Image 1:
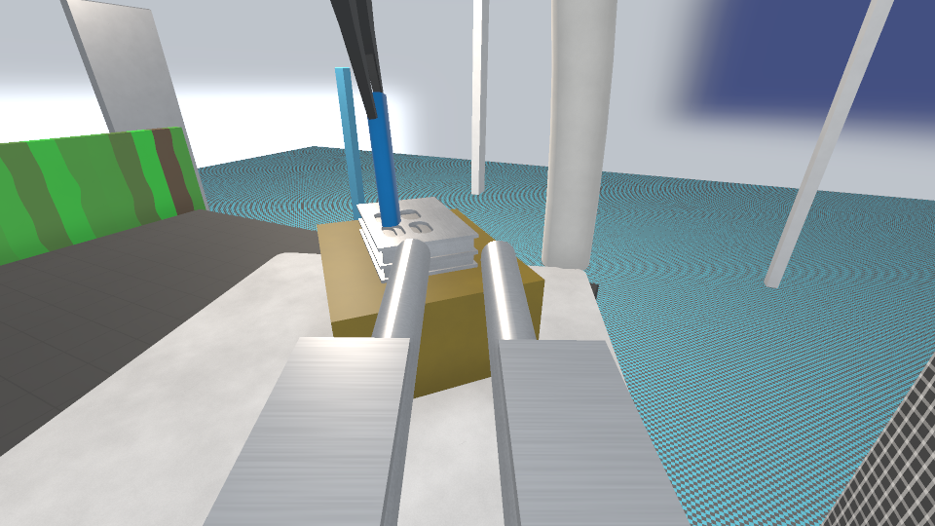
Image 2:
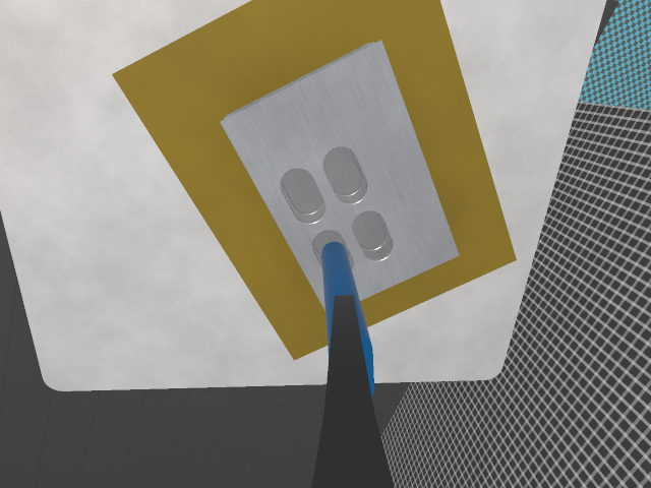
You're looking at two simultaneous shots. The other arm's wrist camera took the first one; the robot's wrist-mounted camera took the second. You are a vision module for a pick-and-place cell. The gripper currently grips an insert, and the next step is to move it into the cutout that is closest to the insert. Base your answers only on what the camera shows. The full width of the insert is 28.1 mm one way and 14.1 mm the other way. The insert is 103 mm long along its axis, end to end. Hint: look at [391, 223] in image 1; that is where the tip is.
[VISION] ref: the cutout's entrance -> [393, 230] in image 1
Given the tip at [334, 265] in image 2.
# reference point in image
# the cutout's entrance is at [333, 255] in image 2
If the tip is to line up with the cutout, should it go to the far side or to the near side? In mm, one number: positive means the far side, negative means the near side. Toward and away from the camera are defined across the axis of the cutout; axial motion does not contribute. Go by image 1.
+3

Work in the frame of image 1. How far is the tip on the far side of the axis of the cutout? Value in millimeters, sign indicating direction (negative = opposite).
-3

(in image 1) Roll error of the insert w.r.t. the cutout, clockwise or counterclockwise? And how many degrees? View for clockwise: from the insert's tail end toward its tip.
Clockwise, 21.5°

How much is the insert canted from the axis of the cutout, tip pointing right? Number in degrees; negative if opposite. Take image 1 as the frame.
+2.5

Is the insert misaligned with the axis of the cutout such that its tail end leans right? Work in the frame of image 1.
No

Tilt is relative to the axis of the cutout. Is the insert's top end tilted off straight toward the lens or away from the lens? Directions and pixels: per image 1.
Away from the lens, 8.2 degrees.

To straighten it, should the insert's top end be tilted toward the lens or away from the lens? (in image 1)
Toward the lens, 8.2 degrees.
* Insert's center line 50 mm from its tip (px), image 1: [384, 164]
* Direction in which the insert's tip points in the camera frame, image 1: [0.06, 0.95, 0.31]
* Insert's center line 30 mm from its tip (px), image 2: [338, 285]
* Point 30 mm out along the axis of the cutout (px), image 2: [341, 280]
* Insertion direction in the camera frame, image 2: [-0.11, -0.39, 0.91]
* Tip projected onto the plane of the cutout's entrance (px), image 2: [333, 259]
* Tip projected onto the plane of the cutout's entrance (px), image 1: [392, 231]
